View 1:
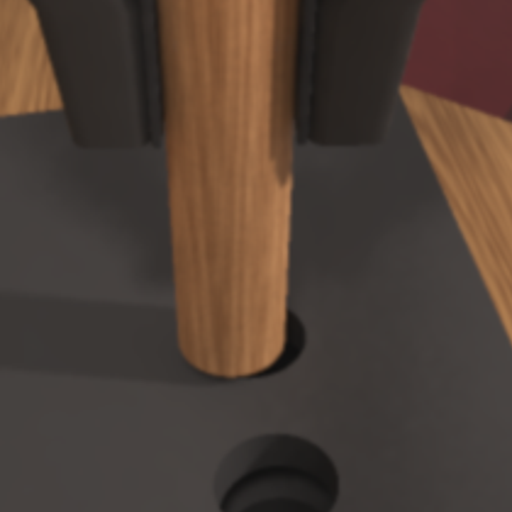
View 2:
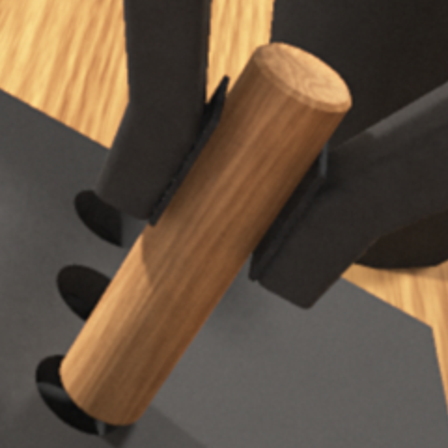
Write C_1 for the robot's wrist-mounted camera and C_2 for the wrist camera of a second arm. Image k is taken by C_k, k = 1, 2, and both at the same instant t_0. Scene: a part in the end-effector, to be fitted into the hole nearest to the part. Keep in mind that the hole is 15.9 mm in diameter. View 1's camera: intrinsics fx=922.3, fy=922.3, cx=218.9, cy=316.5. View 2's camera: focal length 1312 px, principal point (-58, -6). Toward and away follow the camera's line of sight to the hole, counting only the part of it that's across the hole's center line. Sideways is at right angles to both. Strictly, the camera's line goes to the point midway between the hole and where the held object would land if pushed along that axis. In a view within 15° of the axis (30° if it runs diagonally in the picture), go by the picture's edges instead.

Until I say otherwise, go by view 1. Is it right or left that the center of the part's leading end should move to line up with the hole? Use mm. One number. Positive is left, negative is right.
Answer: -3.1

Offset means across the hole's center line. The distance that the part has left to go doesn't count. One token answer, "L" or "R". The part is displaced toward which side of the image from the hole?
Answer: L

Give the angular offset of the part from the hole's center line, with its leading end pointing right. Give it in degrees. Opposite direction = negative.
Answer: -4

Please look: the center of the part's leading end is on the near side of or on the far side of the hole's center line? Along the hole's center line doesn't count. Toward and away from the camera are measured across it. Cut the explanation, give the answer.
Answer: Near side
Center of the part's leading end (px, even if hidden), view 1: (231, 341)
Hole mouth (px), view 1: (251, 337)
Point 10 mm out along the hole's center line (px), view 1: (247, 287)
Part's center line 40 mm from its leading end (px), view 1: (228, 93)
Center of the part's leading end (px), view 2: (100, 390)
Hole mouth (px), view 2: (78, 394)
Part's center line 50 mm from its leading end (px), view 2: (248, 161)
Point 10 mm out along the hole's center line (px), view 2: (108, 353)
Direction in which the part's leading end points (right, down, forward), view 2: [-0.37, 0.81, 0.46]
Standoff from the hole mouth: 1.5 mm
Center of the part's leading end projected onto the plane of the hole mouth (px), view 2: (96, 396)
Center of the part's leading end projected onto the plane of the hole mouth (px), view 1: (231, 349)

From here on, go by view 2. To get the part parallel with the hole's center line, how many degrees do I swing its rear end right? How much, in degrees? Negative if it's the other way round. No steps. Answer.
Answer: 3
